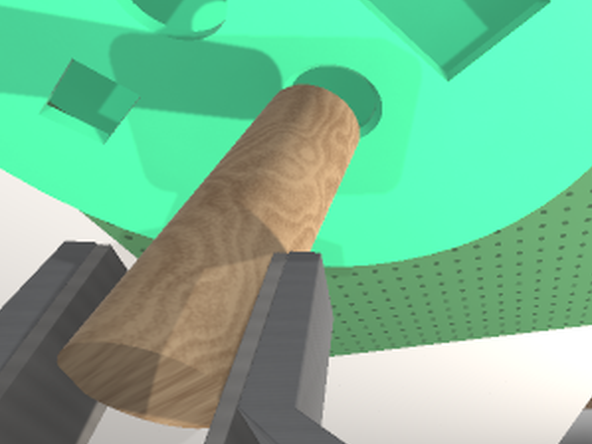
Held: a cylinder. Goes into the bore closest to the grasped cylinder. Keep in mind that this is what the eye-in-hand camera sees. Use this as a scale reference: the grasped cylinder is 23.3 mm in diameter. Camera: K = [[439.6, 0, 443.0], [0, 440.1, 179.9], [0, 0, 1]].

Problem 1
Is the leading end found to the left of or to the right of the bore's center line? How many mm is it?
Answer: Left, 3.9 mm
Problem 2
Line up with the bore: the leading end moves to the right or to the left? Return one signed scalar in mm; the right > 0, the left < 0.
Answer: 3.9
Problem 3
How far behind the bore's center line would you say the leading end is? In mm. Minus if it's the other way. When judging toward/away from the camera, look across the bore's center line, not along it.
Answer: -4.3
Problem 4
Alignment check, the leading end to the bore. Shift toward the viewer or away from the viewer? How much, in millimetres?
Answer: Away, 4.3 mm
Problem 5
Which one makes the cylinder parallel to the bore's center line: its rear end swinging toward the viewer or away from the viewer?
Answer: Away
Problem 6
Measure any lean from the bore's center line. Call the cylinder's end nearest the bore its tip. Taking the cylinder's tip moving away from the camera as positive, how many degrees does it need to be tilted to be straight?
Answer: -6°
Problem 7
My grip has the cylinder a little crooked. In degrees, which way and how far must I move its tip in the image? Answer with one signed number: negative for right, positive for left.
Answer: 12°
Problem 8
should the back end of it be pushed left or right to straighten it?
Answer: right
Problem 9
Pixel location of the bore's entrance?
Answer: x=332, y=106
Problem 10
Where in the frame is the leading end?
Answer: x=314, y=126
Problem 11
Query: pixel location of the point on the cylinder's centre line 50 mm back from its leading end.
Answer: x=214, y=286
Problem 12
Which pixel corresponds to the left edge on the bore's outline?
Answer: x=288, y=97
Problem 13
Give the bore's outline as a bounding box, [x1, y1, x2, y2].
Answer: [288, 70, 375, 137]
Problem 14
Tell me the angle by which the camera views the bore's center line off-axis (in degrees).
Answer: 39 degrees
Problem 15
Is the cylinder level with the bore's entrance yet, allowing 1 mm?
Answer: No
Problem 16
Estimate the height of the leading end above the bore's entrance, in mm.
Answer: 14.6 mm
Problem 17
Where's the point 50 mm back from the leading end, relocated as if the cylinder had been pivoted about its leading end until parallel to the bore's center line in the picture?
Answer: x=279, y=313
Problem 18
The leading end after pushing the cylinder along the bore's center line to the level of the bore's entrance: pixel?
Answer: x=320, y=91
